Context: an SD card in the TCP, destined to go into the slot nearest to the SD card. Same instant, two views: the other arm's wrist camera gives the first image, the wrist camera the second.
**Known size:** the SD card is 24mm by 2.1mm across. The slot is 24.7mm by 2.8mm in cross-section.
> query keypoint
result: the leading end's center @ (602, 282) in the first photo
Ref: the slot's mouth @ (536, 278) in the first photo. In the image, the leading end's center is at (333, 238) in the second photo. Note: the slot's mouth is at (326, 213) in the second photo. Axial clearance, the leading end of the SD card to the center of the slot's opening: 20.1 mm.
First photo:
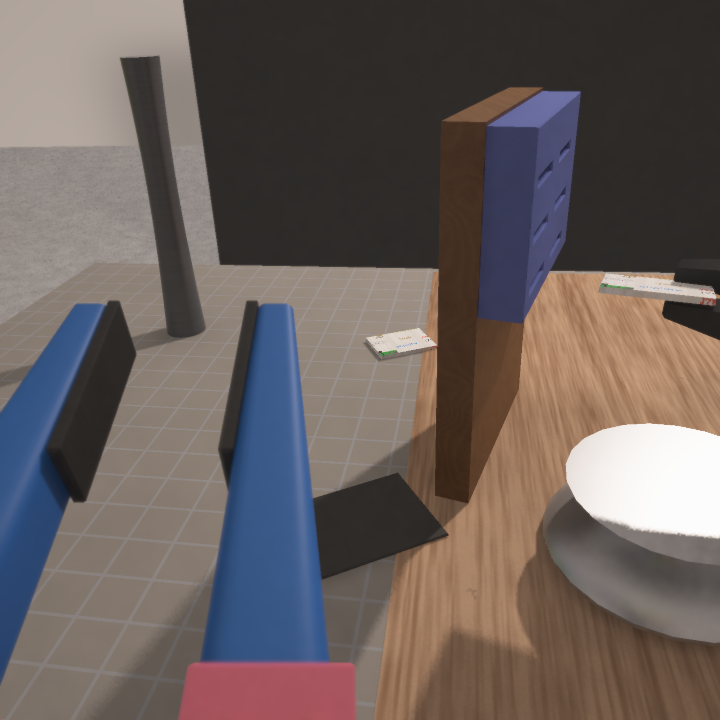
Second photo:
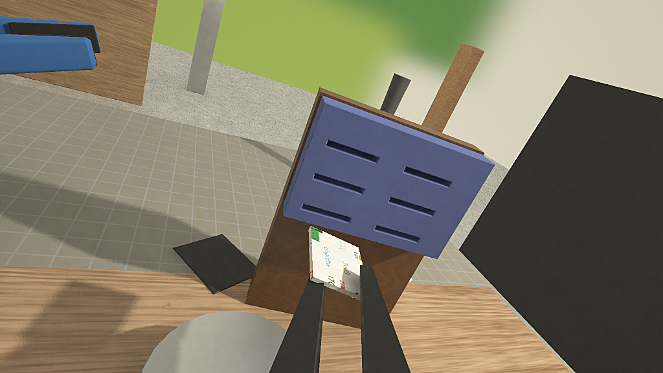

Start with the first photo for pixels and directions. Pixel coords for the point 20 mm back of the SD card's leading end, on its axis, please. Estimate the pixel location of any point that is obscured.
(670, 289)
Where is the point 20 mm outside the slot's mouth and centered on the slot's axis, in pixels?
(600, 284)
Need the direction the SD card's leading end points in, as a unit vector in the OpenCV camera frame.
[-0.92, -0.15, 0.37]
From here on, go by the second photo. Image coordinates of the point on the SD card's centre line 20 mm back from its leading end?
(338, 268)
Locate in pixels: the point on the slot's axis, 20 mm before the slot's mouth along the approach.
(329, 237)
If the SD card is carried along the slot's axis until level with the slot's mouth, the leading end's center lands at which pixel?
(330, 214)
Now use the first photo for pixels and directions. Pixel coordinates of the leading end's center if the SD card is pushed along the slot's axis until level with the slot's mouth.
(537, 276)
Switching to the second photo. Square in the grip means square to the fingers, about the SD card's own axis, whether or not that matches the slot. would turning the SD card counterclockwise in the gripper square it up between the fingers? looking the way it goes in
yes
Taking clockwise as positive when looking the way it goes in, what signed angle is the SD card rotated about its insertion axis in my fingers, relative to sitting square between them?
30.6°
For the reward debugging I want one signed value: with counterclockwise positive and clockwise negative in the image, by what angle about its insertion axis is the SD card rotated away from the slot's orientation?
-10.0°
